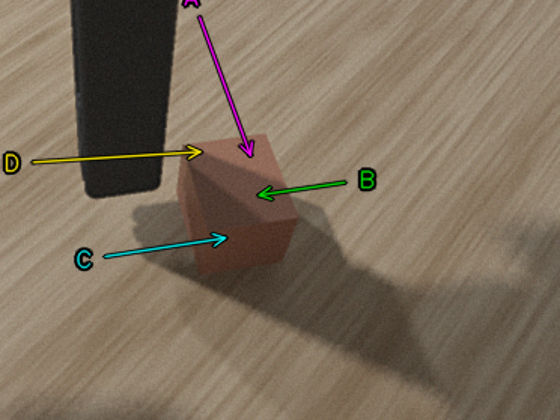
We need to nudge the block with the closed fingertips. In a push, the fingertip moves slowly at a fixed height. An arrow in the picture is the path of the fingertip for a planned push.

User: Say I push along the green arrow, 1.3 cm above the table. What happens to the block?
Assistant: It slides along with almost no turn.
